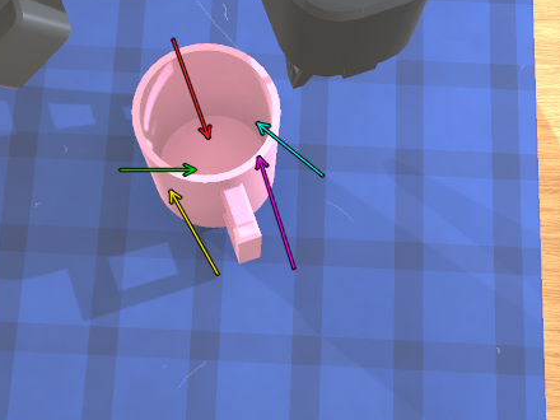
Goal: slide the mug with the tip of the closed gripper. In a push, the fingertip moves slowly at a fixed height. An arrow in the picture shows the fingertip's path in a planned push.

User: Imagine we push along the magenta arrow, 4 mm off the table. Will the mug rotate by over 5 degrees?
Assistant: Yes.
